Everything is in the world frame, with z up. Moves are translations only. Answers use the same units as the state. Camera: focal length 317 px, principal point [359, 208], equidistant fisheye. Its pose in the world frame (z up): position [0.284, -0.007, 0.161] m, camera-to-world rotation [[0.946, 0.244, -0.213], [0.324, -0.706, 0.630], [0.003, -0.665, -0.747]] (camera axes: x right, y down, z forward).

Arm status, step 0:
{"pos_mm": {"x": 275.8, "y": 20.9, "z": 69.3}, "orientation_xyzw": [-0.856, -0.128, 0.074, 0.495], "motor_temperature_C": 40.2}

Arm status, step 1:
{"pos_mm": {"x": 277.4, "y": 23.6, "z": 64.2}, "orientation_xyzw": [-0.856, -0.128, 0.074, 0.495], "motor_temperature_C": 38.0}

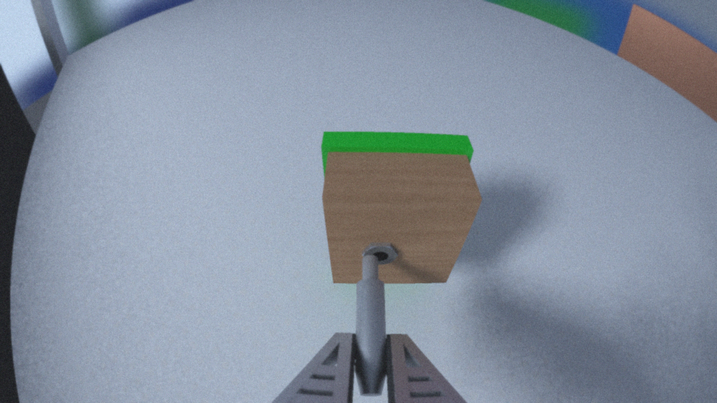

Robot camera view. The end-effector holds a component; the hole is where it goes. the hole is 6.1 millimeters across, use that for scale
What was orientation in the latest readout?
[-0.856, -0.128, 0.074, 0.495]
